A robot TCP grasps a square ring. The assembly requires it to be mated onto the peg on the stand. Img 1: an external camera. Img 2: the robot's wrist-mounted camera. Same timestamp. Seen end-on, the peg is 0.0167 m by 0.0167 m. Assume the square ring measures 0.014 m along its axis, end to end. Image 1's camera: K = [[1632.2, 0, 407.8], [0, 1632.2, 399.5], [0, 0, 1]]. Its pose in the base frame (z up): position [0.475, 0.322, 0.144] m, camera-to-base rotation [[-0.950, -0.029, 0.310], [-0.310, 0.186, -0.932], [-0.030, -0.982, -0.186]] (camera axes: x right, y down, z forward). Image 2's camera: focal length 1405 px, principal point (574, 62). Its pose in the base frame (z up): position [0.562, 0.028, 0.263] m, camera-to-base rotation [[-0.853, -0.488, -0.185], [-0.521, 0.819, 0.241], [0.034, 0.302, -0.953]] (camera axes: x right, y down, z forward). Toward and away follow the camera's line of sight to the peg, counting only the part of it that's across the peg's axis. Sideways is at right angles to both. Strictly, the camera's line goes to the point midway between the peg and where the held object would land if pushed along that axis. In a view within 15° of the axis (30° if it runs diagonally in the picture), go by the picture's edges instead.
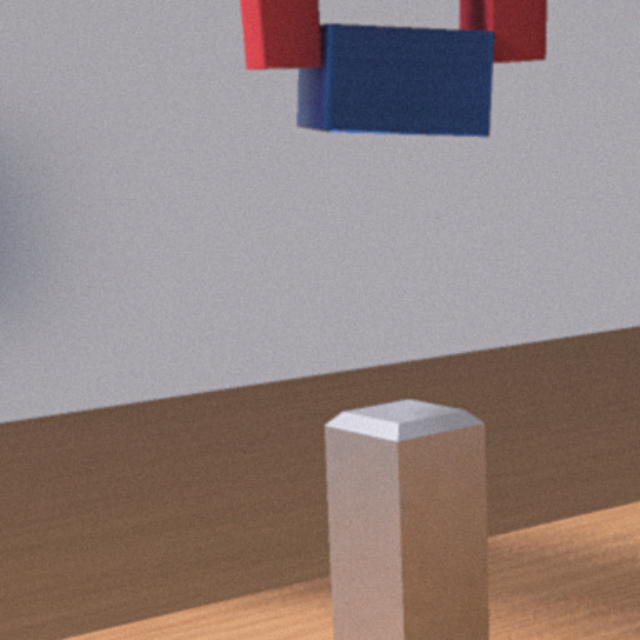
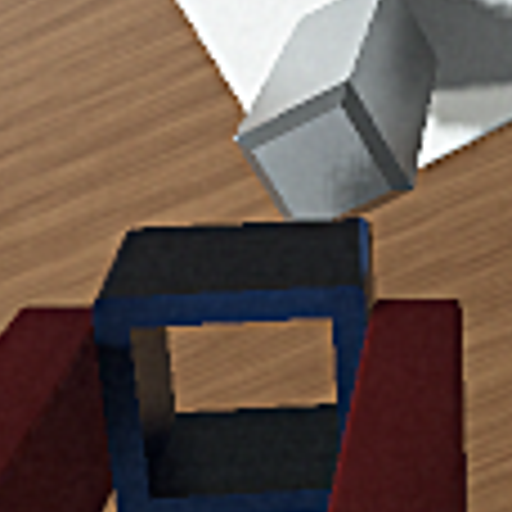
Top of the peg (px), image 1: (403, 411)
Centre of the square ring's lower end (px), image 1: (390, 132)
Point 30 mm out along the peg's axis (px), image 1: (397, 206)
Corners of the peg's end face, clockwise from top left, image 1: (343, 412), (408, 399), (465, 410), (398, 423)
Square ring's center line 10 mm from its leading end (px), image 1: (392, 60)
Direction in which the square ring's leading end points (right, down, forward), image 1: [-0.04, 0.98, 0.19]
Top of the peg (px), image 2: (322, 170)
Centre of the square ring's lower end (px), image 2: (257, 330)
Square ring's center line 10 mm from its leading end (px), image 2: (245, 385)
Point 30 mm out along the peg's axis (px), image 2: (283, 277)
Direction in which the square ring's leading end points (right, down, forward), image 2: [-0.10, -0.32, 0.94]
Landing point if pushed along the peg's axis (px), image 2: (315, 173)
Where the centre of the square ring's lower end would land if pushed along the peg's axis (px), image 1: (399, 412)

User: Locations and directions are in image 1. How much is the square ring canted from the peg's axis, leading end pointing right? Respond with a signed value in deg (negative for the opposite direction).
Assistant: -4

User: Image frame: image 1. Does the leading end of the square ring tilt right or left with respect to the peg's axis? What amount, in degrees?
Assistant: Left, 4 degrees

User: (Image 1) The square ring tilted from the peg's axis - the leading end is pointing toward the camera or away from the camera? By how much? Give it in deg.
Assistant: 0 degrees

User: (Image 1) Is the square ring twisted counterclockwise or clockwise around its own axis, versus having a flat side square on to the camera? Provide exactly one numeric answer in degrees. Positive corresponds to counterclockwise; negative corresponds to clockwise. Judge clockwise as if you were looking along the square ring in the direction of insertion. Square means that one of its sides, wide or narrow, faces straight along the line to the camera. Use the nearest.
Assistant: 13

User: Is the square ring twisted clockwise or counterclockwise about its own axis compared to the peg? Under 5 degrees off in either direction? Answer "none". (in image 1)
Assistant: Clockwise
